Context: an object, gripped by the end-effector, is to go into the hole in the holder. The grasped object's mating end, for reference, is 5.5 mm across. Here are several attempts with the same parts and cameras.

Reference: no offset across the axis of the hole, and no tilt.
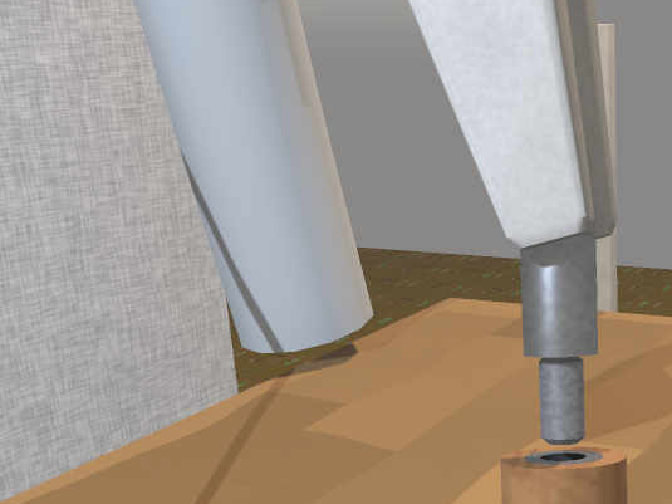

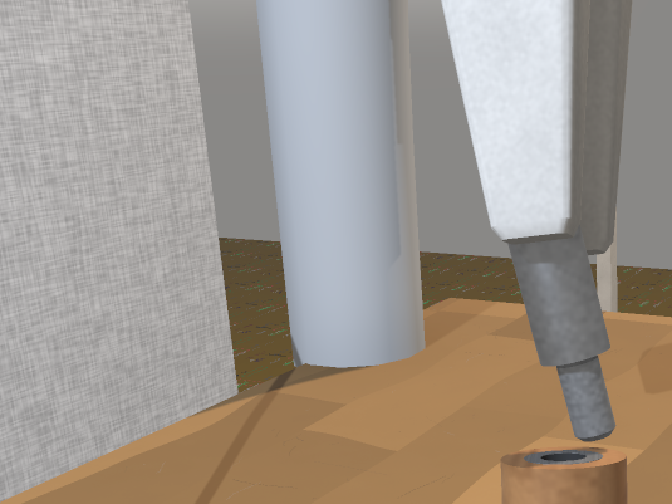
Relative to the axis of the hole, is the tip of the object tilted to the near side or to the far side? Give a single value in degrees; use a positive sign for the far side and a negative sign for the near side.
6

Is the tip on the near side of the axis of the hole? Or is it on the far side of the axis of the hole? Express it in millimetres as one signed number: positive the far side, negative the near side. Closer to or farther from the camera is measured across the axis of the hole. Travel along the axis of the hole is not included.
5.0
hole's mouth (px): [563, 457]
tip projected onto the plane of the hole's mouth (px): [597, 449]
